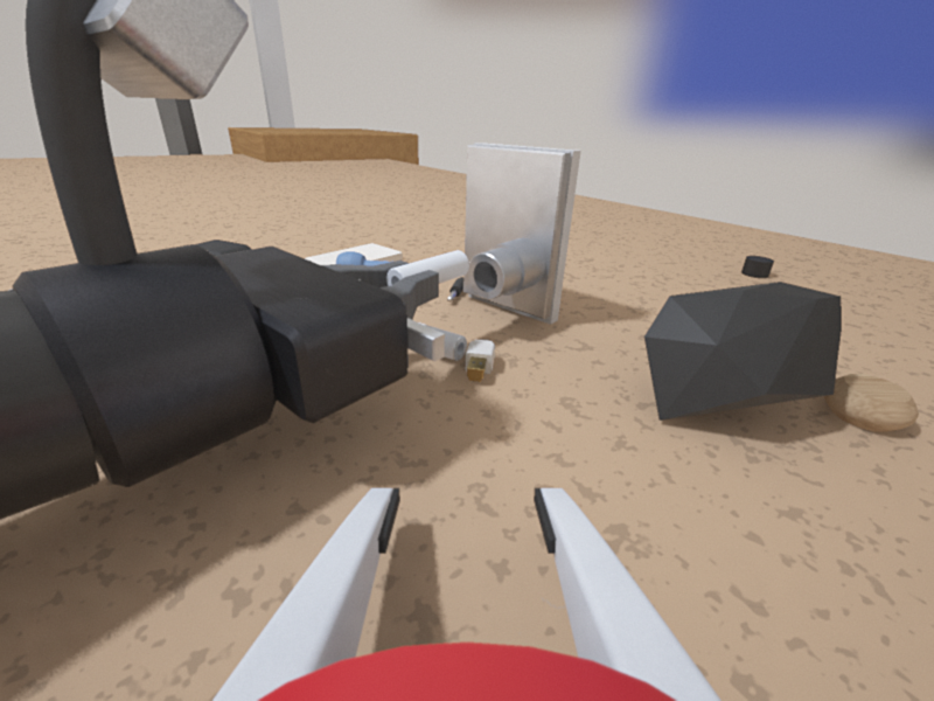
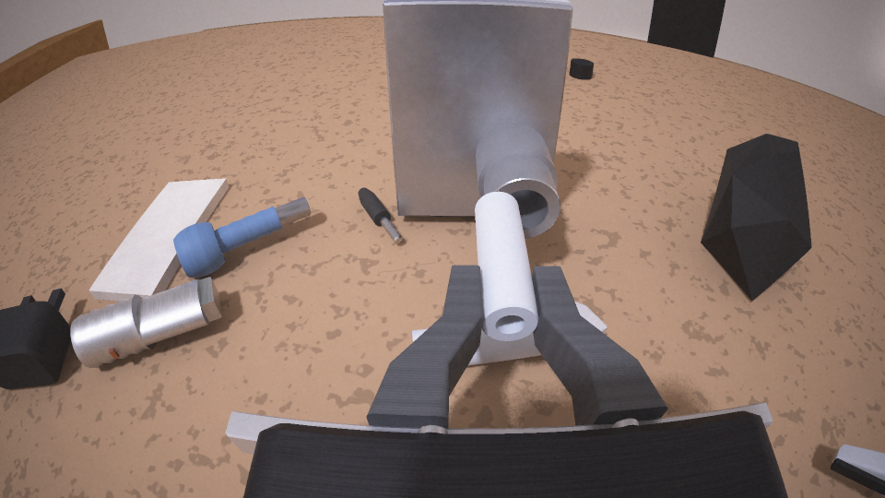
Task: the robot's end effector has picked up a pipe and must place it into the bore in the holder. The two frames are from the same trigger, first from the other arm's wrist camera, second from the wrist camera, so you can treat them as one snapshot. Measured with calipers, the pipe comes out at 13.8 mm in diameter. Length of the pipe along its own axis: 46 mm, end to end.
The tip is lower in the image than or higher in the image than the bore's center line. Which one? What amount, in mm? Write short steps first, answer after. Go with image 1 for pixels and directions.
Tip at [459, 263], bore at [485, 276]
Gap along the axis ≈ 9.8 mm
Pushed straight in, it lands at [471, 259]
Its miss has a component of 20.6 px up in the image
Scale that way ≈ 1.82 px/mm
Offset = 20.6 / 1.82 = 11.3 mm
=> higher, 11.3 mm
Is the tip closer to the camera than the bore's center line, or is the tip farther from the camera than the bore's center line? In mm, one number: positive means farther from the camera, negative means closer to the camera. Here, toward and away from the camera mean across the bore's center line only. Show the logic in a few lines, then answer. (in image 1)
Image 1: tip at [459, 263], bore at [485, 276]
Image 2: tip at [496, 209], bore at [523, 210]
Let g be the gap along the axis, d the offset away from image 1's camera, and s the offset downward in image 1
s ≈ -11.3 mm
In image 1 it looks 10.9 mm out along the axis: 0.66 g + 0.75 d + 0.03 s = 10.9
In image 2 it looks -8.2 mm across the axis (right is positive): -0.98 d + 0.19 s = -8.2
Solving: g = 10.0 mm, d = 6.2 mm
=> 6.2
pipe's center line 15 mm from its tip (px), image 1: [440, 269]
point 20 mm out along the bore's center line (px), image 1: [461, 285]
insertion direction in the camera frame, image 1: [0.65, -0.34, 0.68]
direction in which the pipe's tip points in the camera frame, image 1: [0.65, -0.34, 0.68]
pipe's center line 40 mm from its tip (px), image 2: [508, 307]
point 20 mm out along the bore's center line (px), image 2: [531, 249]
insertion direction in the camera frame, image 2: [0.02, -0.66, 0.75]
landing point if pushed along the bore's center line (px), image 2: [494, 192]
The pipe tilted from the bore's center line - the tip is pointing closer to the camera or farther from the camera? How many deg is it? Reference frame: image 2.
0 deg
